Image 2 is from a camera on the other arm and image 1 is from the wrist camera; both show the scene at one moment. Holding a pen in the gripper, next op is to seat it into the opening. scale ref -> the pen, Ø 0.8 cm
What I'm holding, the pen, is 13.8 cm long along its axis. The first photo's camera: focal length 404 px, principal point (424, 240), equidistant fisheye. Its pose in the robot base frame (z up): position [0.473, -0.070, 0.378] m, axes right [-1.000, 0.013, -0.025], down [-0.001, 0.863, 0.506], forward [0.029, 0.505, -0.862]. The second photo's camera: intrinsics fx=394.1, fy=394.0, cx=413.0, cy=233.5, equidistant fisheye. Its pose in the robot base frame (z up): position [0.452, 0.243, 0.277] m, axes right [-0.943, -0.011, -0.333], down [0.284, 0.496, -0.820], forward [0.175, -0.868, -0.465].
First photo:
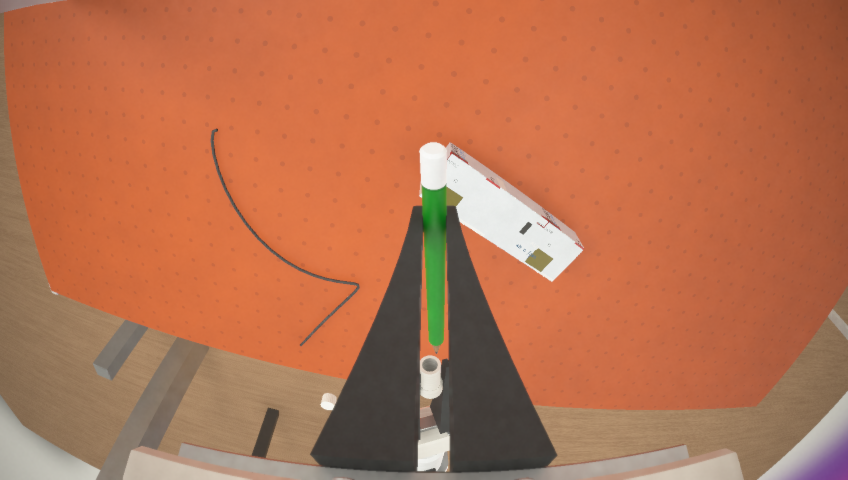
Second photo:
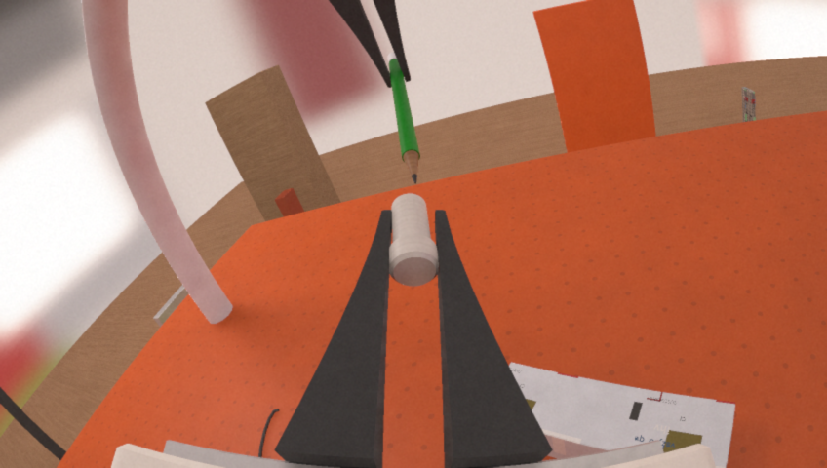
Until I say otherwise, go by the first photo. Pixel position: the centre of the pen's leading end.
(436, 353)
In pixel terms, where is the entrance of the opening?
(429, 364)
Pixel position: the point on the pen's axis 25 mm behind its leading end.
(436, 332)
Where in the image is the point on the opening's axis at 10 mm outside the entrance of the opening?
(429, 356)
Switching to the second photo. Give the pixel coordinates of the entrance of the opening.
(408, 207)
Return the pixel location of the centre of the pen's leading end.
(415, 183)
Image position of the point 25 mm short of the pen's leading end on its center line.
(409, 147)
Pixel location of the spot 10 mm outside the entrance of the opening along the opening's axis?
(407, 192)
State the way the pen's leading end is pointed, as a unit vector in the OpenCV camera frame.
[0.11, 0.73, -0.68]
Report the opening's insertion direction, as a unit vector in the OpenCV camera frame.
[0.06, 0.67, -0.74]
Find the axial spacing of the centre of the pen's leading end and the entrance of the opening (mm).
13.9 mm
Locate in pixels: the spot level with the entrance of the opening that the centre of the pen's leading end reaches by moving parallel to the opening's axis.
(418, 204)
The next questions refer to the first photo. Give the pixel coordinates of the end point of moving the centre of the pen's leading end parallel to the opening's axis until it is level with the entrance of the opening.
(436, 365)
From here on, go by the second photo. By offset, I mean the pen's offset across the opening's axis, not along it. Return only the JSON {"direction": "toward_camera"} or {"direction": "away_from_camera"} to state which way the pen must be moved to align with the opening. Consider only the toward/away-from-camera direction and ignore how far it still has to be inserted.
{"direction": "away_from_camera"}
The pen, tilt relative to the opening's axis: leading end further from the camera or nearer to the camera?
Further
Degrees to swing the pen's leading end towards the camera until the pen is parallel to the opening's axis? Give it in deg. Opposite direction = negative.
+5
